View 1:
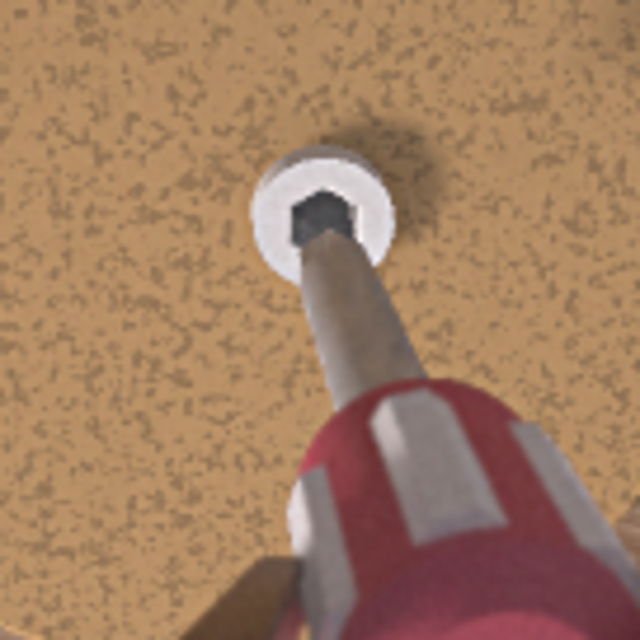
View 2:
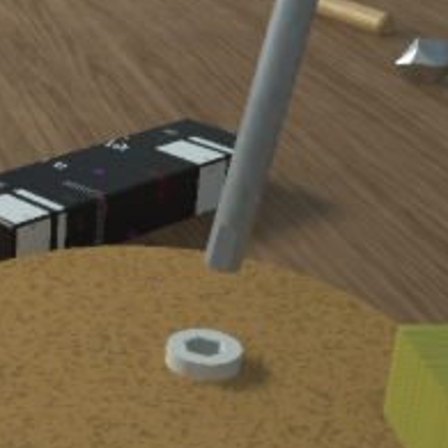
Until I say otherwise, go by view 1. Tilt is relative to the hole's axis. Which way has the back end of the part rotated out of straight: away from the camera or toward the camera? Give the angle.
Toward the camera, 13°
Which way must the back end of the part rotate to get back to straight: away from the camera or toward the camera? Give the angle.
Away from the camera, 13°
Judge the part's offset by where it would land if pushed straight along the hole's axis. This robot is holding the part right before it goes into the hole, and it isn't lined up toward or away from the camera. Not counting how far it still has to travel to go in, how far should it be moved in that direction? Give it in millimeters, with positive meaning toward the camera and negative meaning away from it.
-3 mm
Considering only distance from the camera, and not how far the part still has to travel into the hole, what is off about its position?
It is too close to the camera
